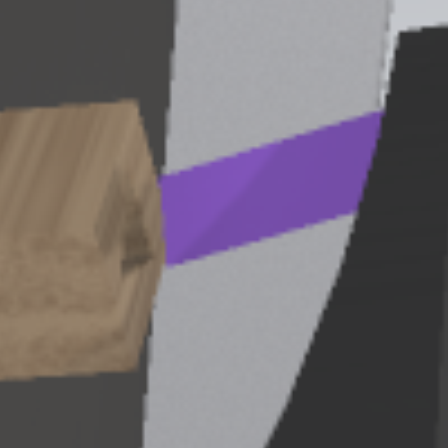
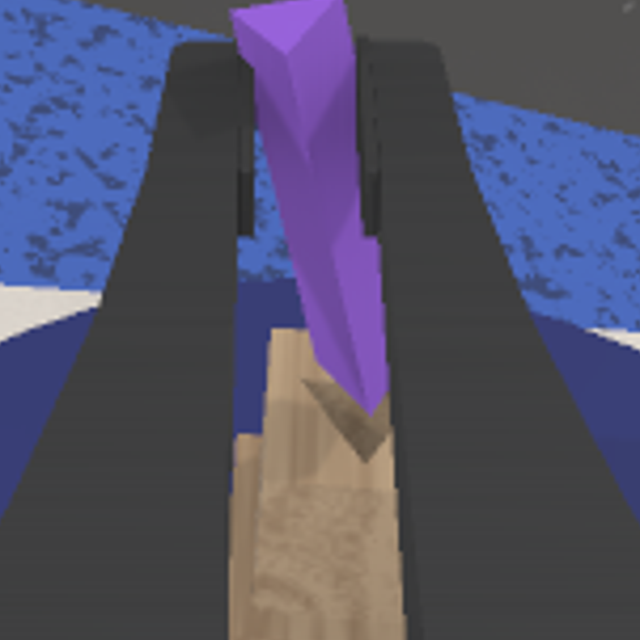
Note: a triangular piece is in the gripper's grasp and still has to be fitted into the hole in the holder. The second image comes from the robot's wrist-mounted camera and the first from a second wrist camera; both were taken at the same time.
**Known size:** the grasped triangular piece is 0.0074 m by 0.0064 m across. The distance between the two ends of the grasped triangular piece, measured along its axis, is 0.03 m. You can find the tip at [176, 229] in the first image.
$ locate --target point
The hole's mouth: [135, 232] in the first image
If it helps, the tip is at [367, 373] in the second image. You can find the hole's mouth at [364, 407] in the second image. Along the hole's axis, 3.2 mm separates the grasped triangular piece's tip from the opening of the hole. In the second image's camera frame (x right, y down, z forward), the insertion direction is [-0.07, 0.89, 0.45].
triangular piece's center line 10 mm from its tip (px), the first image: [293, 194]
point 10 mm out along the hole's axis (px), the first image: [262, 223]
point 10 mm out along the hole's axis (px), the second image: [376, 299]
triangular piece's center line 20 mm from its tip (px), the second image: [315, 148]
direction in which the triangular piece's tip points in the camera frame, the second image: [0.19, 0.88, 0.44]
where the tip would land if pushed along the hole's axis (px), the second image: [363, 407]
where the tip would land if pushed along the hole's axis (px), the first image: [135, 232]
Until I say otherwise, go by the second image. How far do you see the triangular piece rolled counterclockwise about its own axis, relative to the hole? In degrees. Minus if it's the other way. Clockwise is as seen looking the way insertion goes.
+2.0
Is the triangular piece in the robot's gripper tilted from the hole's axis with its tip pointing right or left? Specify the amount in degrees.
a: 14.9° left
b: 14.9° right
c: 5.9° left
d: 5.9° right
b
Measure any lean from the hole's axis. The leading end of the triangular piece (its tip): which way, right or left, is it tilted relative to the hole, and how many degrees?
Right, 14.9°
